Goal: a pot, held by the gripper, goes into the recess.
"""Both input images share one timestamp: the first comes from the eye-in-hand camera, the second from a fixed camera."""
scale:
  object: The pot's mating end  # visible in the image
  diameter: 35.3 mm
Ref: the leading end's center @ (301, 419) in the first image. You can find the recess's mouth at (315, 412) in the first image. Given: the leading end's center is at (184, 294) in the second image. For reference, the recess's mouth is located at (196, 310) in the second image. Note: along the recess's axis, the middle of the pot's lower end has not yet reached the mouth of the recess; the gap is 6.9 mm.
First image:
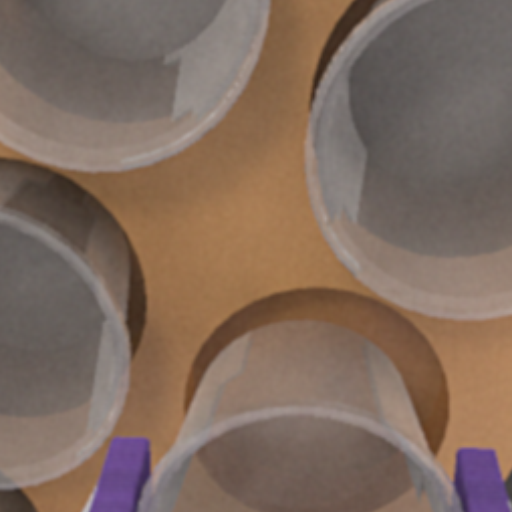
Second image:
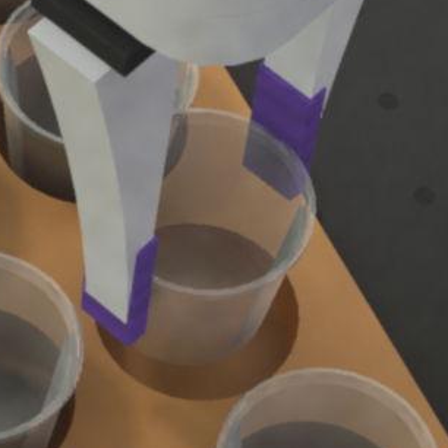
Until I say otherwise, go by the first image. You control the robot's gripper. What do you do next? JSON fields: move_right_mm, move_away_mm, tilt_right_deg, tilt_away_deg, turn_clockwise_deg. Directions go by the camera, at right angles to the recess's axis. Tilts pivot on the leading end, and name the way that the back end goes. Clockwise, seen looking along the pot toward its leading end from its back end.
{"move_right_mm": 2.3, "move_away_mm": 2.3, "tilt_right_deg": 0, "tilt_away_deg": 0, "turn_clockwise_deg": 0}
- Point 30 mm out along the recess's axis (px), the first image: (314, 507)
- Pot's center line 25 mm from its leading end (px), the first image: (300, 500)
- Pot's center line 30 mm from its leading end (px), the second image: (199, 221)
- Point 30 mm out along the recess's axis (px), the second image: (211, 239)
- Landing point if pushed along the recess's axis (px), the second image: (181, 310)
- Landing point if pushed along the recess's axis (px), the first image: (302, 399)
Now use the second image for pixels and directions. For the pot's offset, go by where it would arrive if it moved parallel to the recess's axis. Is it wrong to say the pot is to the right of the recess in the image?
Yes
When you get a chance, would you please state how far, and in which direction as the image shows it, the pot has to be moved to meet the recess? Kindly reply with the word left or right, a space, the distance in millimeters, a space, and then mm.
right 3.2 mm
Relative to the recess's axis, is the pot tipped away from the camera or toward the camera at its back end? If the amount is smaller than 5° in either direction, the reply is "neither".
neither
